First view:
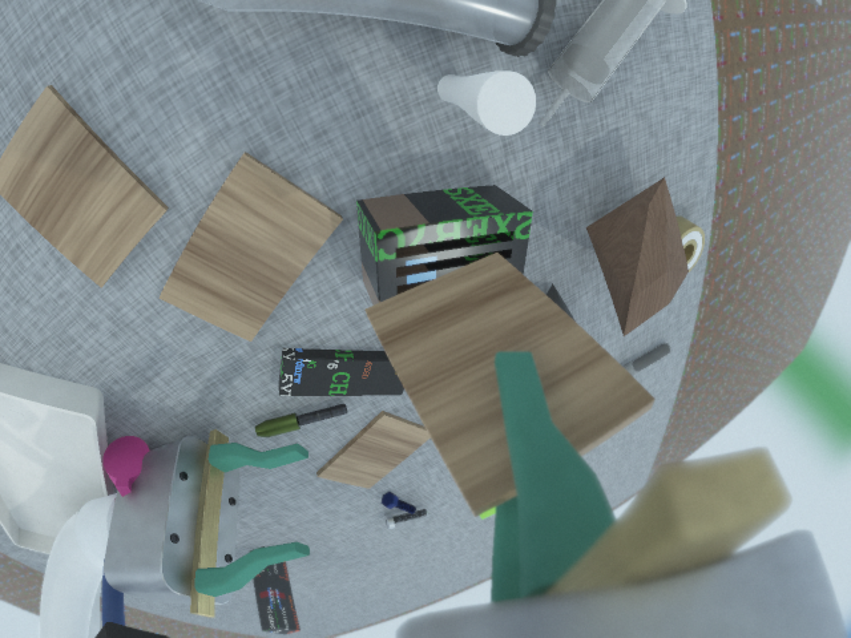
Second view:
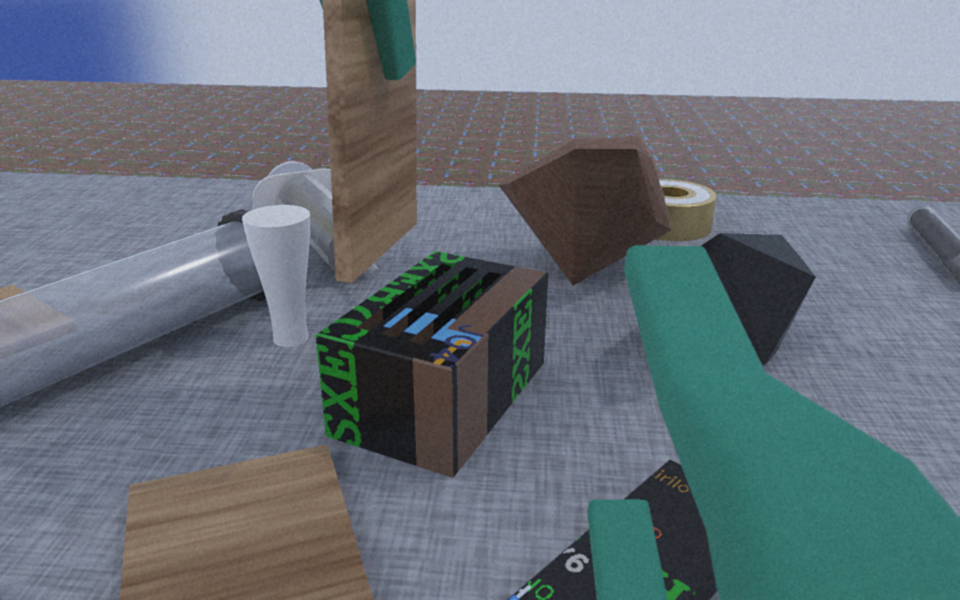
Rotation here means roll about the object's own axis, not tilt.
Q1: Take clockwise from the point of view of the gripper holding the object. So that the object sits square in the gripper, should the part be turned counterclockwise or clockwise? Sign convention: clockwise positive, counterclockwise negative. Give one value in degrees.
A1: 13
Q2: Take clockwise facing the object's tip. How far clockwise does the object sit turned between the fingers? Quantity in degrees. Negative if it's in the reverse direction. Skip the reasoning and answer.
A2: 13
